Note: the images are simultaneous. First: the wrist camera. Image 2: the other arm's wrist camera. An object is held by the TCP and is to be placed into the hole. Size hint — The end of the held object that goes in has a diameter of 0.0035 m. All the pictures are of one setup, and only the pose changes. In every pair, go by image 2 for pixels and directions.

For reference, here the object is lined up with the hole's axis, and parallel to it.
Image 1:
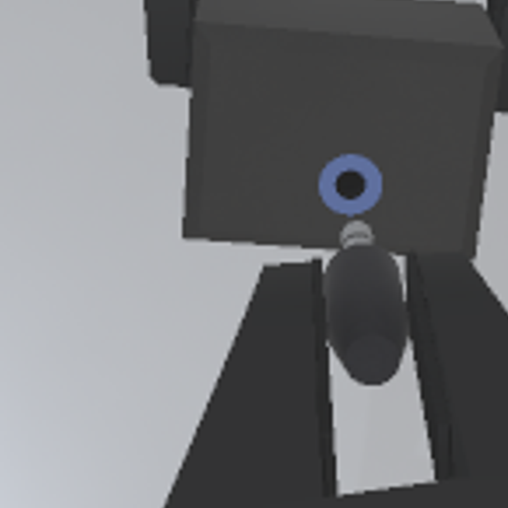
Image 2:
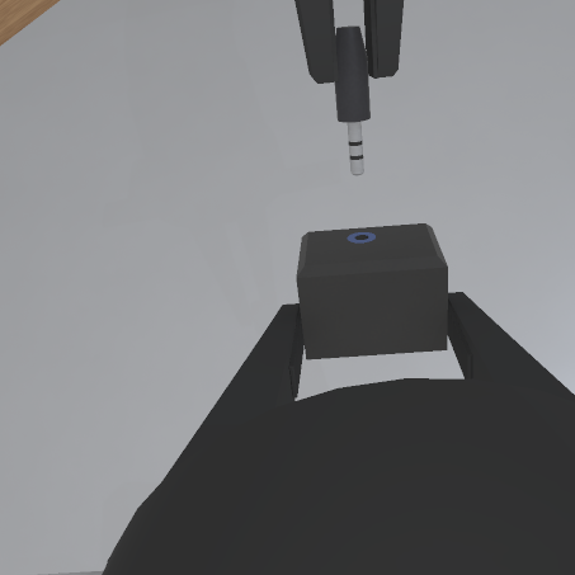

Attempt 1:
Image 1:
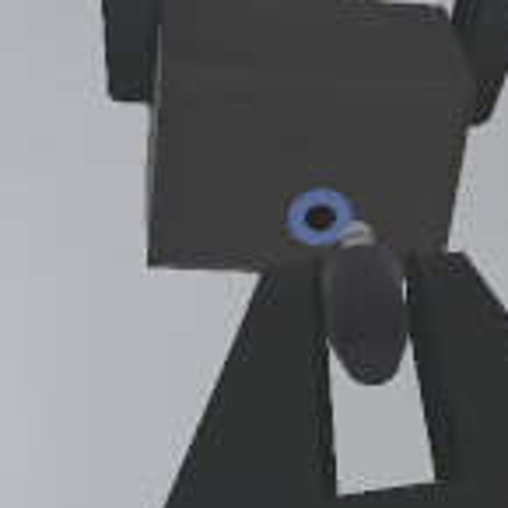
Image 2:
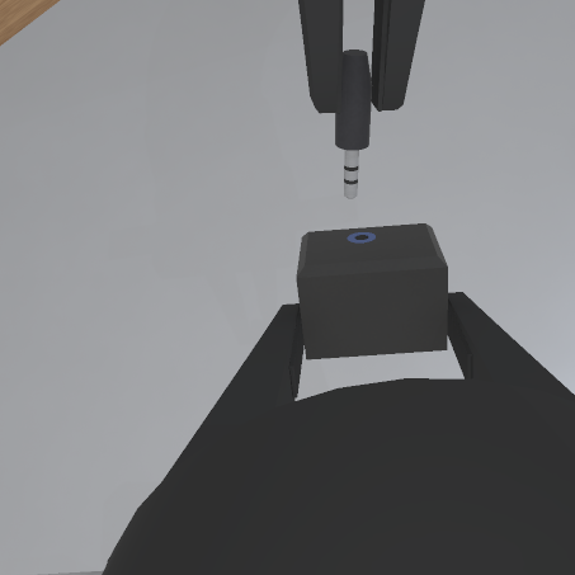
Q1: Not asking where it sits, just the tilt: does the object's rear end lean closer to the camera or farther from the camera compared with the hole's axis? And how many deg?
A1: closer, 9 degrees
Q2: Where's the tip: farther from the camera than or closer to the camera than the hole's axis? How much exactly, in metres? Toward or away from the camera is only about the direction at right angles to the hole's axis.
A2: closer, 0.0056 m
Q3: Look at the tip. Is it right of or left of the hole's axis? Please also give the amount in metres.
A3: left, 0.0022 m

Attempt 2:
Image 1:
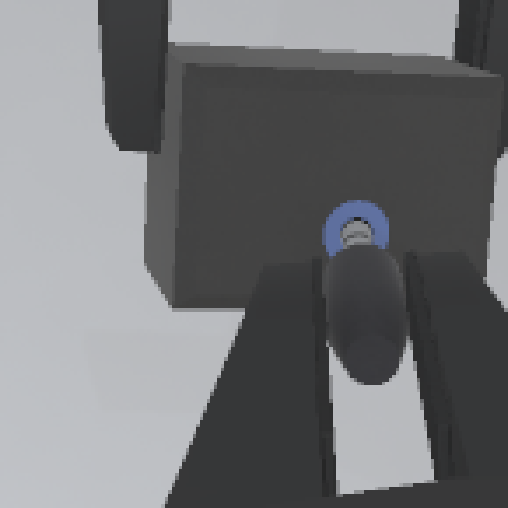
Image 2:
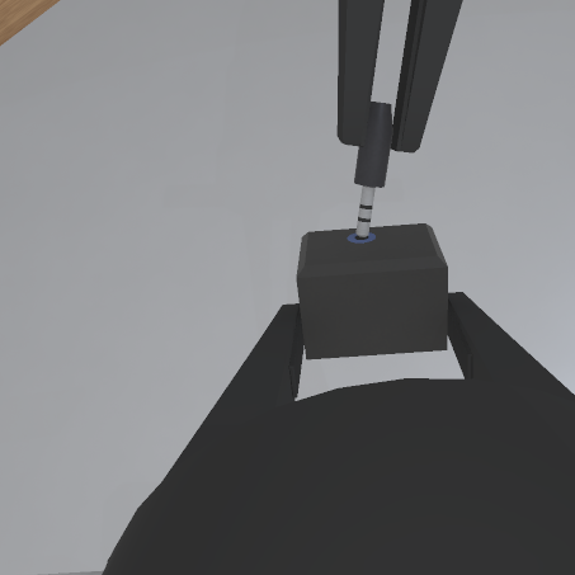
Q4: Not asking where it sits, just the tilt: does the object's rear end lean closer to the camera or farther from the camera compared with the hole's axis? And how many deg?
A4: farther, 9 degrees
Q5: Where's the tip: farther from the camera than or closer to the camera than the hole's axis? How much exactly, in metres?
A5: closer, 0.0001 m
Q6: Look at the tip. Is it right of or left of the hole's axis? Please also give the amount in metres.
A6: right, 0.0001 m

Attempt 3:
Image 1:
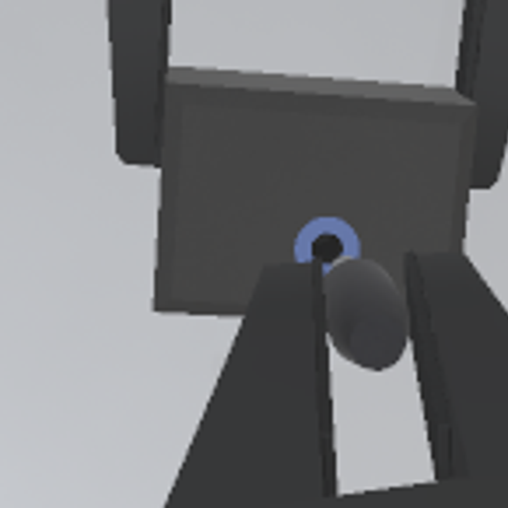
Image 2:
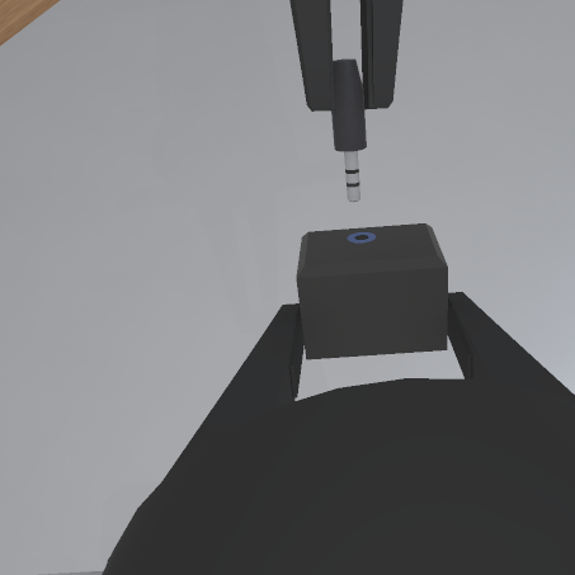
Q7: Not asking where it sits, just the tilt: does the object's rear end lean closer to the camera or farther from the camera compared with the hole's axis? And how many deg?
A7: 0 degrees
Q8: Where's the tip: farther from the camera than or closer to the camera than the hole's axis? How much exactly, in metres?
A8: farther, 0.0003 m
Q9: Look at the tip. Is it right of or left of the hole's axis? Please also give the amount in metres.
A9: left, 0.0013 m

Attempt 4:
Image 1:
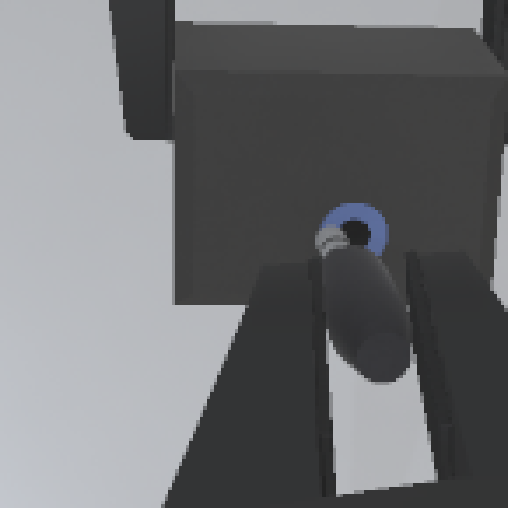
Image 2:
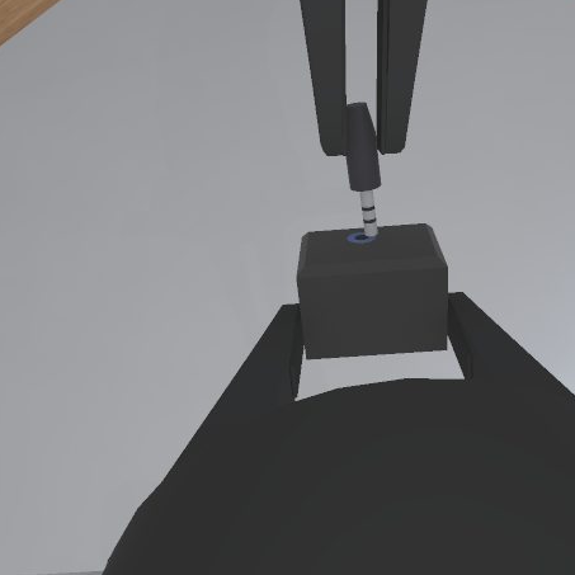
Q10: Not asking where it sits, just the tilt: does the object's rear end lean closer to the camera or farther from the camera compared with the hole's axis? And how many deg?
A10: closer, 1 degree
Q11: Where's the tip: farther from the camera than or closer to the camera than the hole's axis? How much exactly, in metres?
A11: farther, 0.0005 m
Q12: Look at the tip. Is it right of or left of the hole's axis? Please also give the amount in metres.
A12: right, 0.0028 m

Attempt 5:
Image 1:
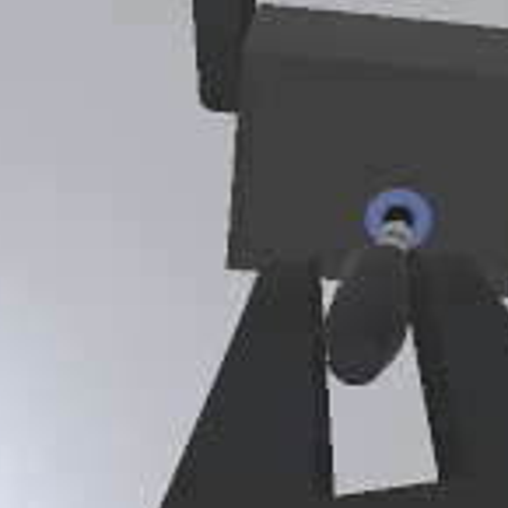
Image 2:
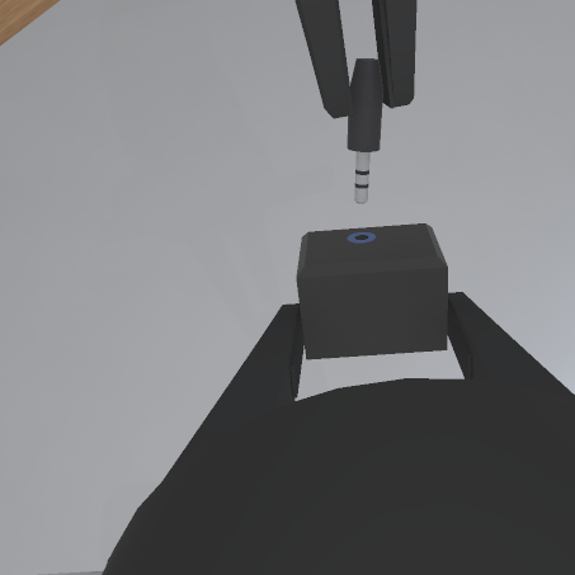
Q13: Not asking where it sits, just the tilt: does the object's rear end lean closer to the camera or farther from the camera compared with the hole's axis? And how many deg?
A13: farther, 1 degree
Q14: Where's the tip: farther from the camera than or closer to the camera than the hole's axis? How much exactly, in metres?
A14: closer, 0.0021 m
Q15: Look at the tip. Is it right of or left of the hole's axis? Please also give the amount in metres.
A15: right, 0.0004 m
